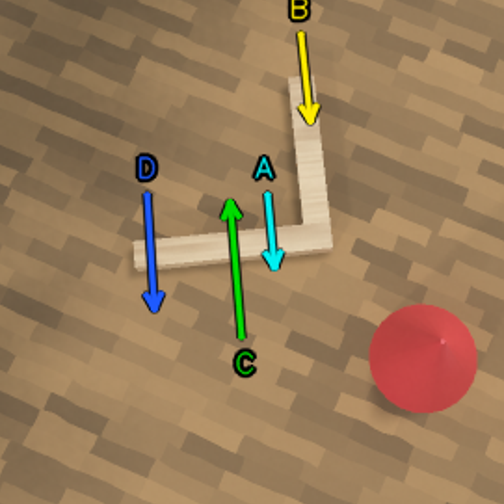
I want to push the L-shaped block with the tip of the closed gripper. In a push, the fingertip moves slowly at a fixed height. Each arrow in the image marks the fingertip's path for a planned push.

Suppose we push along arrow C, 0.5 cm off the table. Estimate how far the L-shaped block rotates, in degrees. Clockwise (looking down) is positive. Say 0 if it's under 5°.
24
